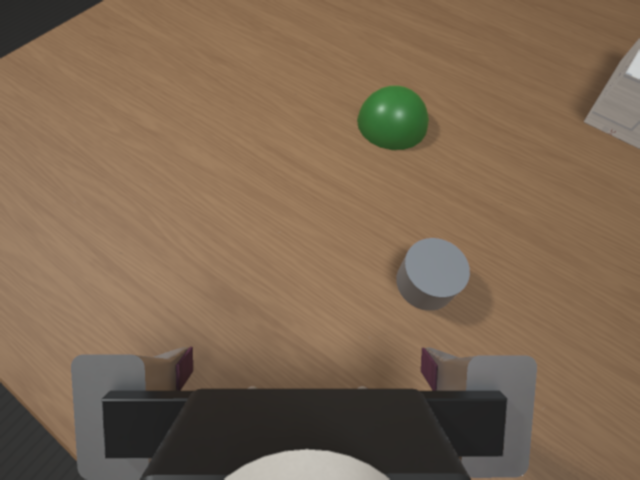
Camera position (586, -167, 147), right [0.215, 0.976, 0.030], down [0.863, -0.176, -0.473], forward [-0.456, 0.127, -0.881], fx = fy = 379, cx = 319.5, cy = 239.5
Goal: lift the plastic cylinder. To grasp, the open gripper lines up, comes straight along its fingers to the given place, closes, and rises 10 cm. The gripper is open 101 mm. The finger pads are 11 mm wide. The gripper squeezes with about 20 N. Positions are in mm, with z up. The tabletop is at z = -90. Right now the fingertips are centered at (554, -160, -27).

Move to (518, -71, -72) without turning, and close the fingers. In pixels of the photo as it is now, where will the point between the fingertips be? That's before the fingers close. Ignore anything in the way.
(436, 284)

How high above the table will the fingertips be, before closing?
18 mm

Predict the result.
It's held firmly, and lifts cleanly.
